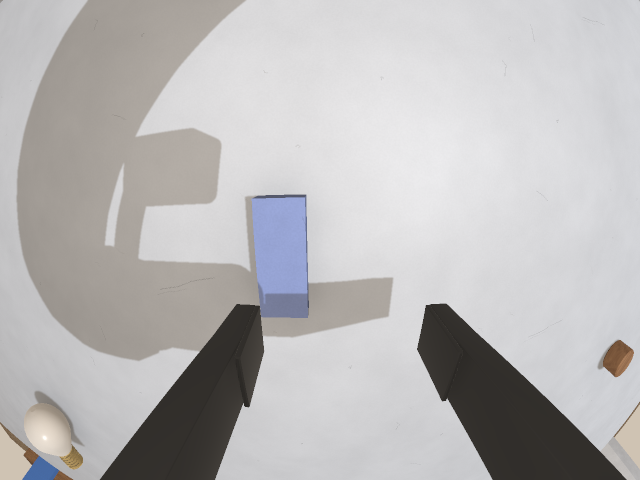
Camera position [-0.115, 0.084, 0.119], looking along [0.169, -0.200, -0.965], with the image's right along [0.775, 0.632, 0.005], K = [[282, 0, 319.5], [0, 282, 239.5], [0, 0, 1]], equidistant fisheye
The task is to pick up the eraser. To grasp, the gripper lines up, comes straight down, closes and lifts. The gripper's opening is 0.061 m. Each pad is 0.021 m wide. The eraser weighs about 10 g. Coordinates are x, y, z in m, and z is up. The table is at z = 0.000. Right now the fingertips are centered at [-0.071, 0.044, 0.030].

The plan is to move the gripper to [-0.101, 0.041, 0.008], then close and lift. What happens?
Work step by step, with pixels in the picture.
Open fingertips: [214, 266] and [353, 269]
Their height above the table: 0.008 m
Way in: clear.
The fingers overlap it by 0.004 m from their tips.
Width at the pads: 0.020 m
Once gripped, the pads press on it head-on.
Weight: about 10 g
Center of mass: [282, 257], 0.004 m horizontally from the middle of where it's gripped
The pads can hold that.
Answer: It's held firmly, and lifts cleanly.

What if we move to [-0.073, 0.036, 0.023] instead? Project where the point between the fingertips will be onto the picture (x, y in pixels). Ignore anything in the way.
[325, 330]

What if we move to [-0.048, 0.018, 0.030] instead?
[342, 394]

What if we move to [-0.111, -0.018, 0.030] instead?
[182, 365]

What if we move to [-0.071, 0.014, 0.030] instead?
[295, 376]

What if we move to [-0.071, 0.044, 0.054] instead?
[349, 373]

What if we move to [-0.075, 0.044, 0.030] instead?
[335, 325]
